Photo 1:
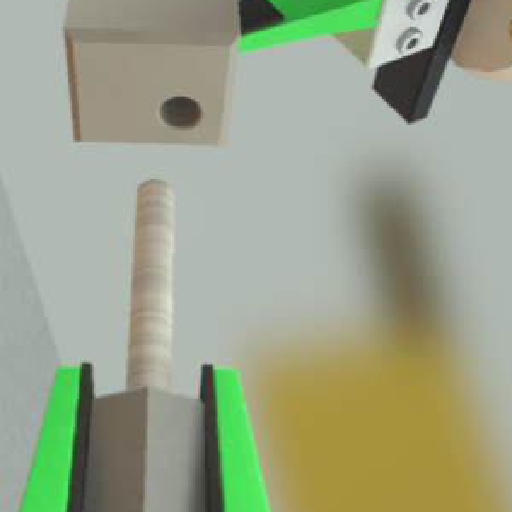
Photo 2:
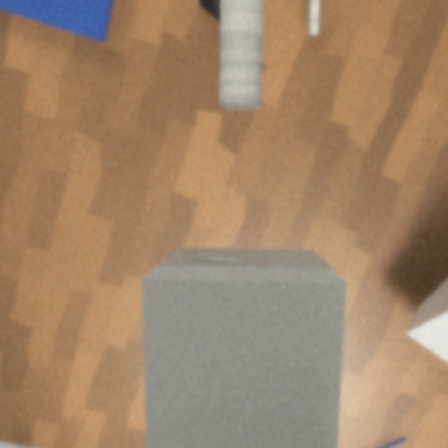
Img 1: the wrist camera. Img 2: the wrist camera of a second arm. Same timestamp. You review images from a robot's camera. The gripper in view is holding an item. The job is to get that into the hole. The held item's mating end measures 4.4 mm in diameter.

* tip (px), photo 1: (155,190)
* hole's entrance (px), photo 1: (179,113)
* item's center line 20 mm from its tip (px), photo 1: (150,334)
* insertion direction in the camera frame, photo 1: [0.02, -0.77, 0.64]
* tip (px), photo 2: (240,108)
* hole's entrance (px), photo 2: (219,259)
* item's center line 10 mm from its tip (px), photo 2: (242,6)
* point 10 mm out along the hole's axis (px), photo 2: (219,163)
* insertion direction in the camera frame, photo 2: [-0.02, 0.98, 0.22]
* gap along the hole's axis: 15.9 mm
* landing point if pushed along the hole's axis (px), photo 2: (238,257)
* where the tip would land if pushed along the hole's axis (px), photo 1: (157,102)
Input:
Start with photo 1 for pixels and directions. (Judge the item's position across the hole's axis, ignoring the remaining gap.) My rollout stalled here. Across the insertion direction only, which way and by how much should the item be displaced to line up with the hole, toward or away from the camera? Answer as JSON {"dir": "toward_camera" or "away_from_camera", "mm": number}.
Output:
{"dir": "away_from_camera", "mm": 2.0}
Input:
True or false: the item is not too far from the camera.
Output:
True
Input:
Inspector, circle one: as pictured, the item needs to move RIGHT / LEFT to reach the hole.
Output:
Right
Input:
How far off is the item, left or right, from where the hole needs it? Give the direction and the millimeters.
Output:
3.0 mm left
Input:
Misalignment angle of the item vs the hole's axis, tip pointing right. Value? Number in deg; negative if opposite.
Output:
0
